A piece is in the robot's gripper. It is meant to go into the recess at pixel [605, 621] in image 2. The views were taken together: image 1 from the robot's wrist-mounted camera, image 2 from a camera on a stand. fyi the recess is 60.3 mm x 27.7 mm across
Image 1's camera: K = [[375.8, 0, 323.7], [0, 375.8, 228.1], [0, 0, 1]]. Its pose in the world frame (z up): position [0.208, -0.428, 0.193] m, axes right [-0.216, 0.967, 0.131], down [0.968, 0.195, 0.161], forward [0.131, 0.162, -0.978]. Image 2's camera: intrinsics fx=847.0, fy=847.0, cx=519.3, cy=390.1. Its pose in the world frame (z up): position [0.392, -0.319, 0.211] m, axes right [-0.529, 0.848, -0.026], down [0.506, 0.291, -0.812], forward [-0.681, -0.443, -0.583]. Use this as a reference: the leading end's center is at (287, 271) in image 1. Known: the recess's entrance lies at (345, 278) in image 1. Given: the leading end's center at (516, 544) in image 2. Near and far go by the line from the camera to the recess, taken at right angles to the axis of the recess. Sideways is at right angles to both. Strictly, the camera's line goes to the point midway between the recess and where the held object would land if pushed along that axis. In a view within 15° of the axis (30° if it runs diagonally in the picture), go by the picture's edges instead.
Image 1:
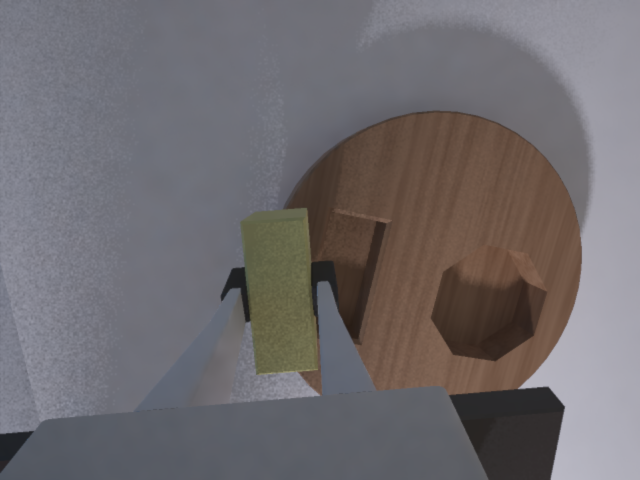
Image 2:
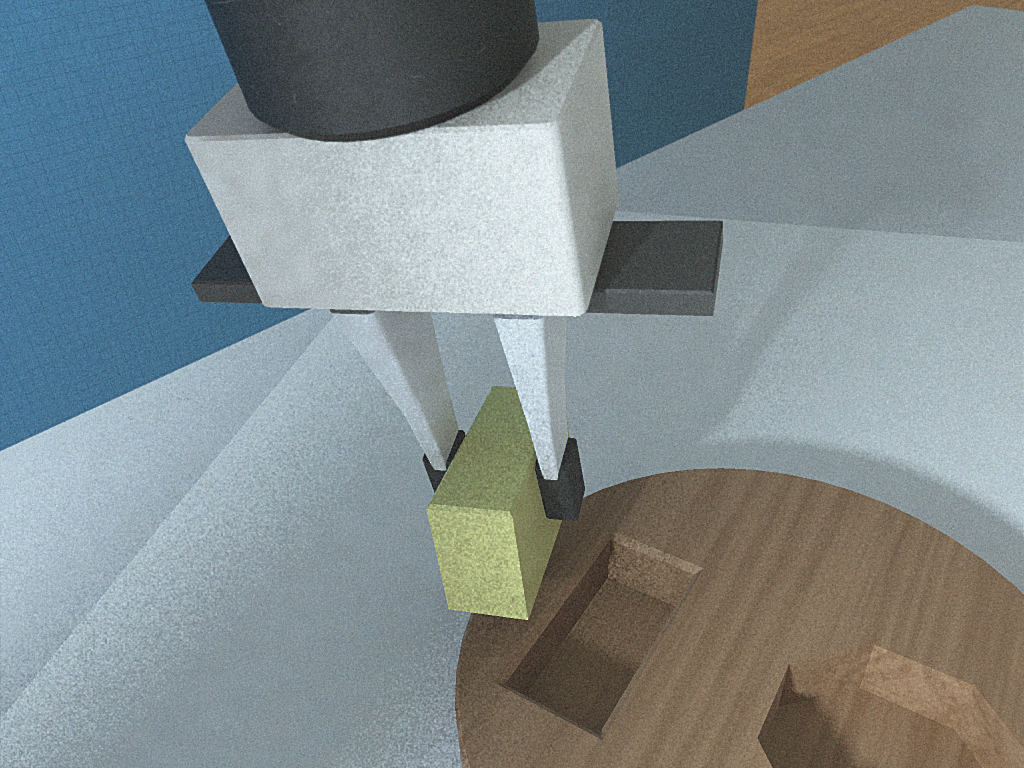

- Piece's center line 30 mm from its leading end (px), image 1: (281, 293)
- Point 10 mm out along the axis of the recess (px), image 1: (350, 285)
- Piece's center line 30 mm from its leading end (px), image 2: (503, 461)
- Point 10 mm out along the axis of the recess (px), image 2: (606, 597)
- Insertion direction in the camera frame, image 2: [0.03, 0.81, 0.58]
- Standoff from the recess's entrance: 12.8 mm
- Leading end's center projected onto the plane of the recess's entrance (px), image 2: (517, 575)
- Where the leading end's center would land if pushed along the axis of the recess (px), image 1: (286, 264)

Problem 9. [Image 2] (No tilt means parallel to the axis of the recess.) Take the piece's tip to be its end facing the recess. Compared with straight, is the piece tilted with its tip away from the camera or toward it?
It's tilted with its tip toward the camera.

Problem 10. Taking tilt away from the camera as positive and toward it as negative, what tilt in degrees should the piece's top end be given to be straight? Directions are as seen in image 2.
-3°

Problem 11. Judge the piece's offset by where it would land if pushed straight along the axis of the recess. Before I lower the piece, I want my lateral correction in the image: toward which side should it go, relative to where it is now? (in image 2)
The right.

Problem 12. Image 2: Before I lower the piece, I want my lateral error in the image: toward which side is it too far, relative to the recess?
The left.

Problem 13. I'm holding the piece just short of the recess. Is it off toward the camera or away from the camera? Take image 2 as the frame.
It's off away from the camera.

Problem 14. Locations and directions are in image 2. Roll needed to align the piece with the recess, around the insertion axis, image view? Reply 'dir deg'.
cw 17

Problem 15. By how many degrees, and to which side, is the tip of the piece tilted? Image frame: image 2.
5° to the right

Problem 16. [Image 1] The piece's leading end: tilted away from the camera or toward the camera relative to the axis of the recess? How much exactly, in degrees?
Away, 3 degrees

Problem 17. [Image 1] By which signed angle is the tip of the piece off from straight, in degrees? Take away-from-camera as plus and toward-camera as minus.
+3°
